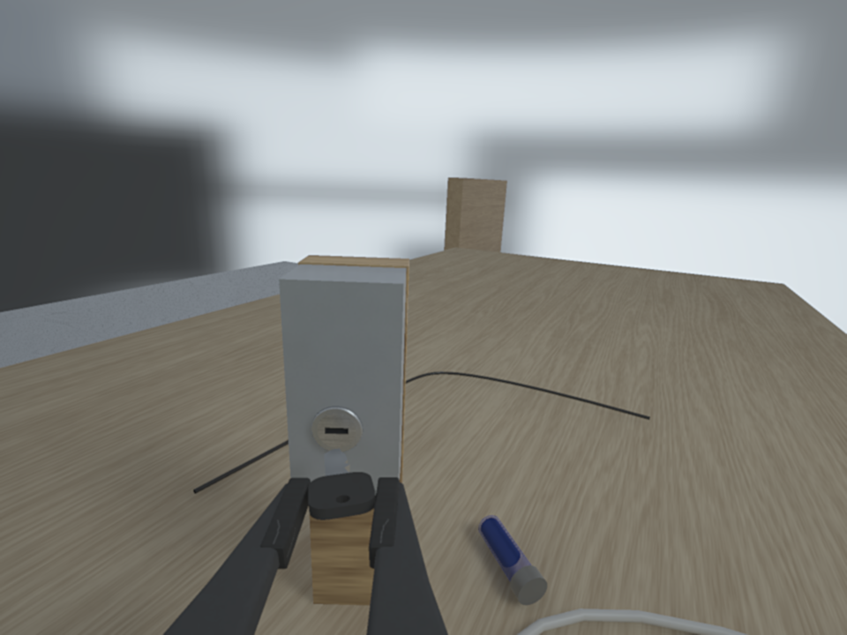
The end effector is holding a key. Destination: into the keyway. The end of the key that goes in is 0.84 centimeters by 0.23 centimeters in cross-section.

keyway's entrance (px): (336, 430)
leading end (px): (336, 451)
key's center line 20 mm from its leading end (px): (339, 479)
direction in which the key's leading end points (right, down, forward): [-0.24, -0.14, 0.96]
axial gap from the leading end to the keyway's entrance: 9 mm
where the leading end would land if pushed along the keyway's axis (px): (340, 437)
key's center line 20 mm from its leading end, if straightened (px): (324, 489)
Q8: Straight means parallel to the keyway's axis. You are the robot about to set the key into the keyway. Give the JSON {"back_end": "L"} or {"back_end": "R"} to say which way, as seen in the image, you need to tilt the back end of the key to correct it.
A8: {"back_end": "L"}
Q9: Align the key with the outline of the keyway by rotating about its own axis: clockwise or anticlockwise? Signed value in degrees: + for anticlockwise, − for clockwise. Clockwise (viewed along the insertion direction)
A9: -3
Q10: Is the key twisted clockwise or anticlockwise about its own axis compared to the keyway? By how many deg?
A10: 3 deg anticlockwise
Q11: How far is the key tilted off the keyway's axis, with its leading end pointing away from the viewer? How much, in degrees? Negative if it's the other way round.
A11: +13
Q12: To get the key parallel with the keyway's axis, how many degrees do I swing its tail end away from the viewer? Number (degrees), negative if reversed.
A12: +13
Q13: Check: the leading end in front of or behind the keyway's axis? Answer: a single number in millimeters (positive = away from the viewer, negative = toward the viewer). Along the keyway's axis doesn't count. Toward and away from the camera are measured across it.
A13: +2
